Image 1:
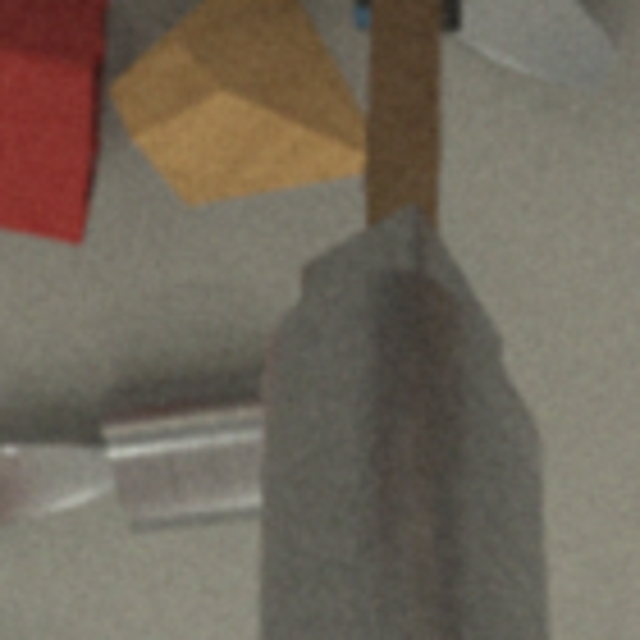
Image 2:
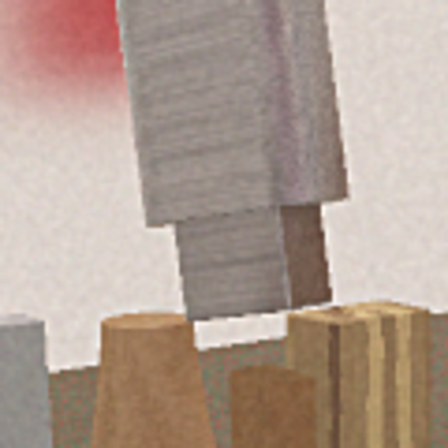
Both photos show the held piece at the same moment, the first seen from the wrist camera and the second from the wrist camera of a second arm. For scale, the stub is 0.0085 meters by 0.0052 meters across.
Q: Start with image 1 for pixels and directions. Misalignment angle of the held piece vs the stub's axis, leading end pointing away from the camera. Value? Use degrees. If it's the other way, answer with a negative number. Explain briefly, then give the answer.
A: Leading end at [404, 303]
20 mm back along its center line: [408, 517]
If it were straight, that would be at [401, 471]
The difference has a component of 48.3 px away from the camera
At about 14.14 px/mm, that's 48.3 / 14.14 = 3.4 mm
Its back end leans asin(3.4 / 20) = 10° that way, so its leading end points toward the camera
So: -10
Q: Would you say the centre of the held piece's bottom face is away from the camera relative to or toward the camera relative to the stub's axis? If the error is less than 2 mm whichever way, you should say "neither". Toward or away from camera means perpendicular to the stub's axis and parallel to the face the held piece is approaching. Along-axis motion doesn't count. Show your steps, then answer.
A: Image 1: leading end at [404, 303], stub at [402, 234]
Image 2: leading end at [259, 312], stub at [271, 373]
Let g be the gap along the axis, d the offset away from image 1's camera, and s the offset to the right in image 1
s ≈ 0.3 mm
In image 1 it looks 4.1 mm out along the axis: 0.45 g + 0.89 d = 4.1
In image 2 it looks 6.2 mm out along the axis: 0.98 g + 0.19 d - 0.1 s = 6.2
Solving: g = 6.1 mm, d = 1.5 mm
So: neither
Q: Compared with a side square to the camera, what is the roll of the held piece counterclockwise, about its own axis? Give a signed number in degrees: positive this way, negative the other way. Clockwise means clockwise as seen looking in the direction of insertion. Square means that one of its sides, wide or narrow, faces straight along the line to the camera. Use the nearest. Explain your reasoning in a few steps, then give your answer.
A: Across its leading end, its midline runs from [347, 333] to [464, 272]
Square to the camera, that would run from [337, 304] to [472, 302]
So it's rolled about 29° counterclockwise
So: +29
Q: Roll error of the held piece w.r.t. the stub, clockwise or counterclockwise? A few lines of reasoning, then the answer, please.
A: Across its leading end, its midline runs from [347, 333] to [464, 272]
Matched to the stub, that would run from [337, 303] to [472, 303]
So it's rolled about 30° counterclockwise
So: counterclockwise
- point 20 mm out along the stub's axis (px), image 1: [398, 394]
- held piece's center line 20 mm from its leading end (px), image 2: [234, 118]
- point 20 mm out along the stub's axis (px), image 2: [265, 177]
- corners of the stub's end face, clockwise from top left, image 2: [228, 369], [272, 363], [314, 377], [269, 384]
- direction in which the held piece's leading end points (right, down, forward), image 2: [0.13, 0.99, 0.03]
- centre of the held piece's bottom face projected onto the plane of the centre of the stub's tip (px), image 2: [261, 371]
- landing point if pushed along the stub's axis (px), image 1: [405, 257]
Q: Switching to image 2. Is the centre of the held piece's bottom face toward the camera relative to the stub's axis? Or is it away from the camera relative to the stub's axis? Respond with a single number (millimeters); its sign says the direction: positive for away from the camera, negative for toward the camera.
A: +1.2
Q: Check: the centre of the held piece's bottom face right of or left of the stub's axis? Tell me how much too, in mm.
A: 1.0 mm left
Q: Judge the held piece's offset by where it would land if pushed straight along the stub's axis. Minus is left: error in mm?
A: -1.0 mm
